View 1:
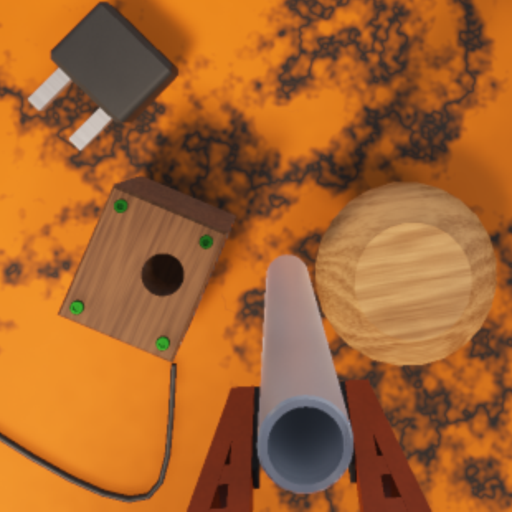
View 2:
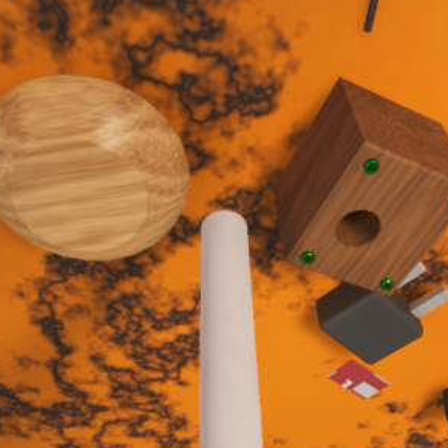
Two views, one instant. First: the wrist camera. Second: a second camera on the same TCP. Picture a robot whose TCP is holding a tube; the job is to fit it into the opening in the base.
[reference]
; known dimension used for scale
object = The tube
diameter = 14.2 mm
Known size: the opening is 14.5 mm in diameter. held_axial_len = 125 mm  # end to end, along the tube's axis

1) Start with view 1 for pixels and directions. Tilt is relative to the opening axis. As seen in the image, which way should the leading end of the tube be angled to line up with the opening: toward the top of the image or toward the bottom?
top

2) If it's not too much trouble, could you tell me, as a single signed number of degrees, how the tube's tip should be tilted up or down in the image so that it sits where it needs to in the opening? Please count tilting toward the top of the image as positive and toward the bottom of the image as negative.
+1.6°

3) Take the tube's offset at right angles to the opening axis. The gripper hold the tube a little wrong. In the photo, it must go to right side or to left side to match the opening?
Left side

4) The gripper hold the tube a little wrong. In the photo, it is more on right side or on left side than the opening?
Right side

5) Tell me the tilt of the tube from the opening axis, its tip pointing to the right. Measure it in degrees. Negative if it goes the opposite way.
-0.8

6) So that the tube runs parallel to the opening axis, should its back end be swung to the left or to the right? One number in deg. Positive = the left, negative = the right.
+0.8
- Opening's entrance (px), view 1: [162, 274]
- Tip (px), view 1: [287, 275]
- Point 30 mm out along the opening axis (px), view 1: [143, 297]
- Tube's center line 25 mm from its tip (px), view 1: [289, 292]
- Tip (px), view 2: [224, 228]
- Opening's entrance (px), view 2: [357, 229]
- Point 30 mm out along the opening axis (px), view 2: [378, 294]
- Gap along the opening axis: 0.4 mm
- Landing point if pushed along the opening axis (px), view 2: [224, 228]
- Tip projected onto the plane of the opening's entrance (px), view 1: [287, 275]
